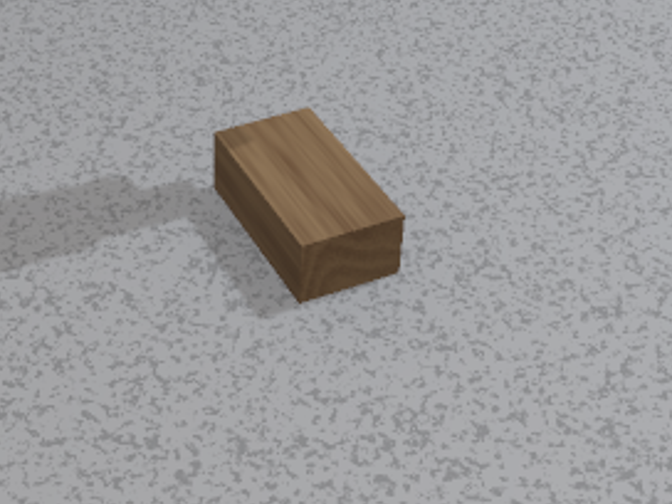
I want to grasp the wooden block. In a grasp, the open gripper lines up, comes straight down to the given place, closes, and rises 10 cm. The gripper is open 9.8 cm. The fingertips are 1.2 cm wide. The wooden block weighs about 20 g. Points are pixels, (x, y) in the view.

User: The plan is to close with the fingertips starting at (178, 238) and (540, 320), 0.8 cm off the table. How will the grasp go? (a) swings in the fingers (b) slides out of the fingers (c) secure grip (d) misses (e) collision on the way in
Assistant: b
